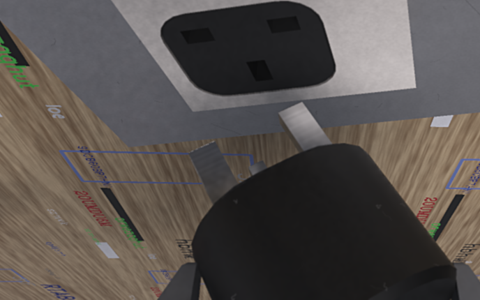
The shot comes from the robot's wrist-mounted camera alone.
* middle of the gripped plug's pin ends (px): (252,154)
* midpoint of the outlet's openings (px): (251,54)
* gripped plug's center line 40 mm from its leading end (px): (336,295)
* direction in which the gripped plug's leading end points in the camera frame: [-0.50, -0.64, 0.59]
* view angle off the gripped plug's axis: 55.2°
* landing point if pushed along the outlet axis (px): (259,69)

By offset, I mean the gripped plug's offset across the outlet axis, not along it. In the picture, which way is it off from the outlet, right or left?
right

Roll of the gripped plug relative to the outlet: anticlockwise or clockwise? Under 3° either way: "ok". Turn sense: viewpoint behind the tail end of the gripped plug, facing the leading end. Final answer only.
clockwise

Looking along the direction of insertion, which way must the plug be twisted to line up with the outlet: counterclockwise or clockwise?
counterclockwise

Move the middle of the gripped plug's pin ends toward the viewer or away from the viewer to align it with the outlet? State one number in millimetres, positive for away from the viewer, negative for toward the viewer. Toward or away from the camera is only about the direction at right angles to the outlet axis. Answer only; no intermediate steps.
-6.4

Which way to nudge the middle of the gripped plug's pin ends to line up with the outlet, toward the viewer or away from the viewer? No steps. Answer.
toward

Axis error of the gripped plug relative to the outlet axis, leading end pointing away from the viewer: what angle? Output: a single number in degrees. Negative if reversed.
13.0

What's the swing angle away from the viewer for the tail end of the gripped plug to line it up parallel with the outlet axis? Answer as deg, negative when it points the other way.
13.0

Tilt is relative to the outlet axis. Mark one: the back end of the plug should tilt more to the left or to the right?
left

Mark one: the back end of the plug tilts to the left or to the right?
right
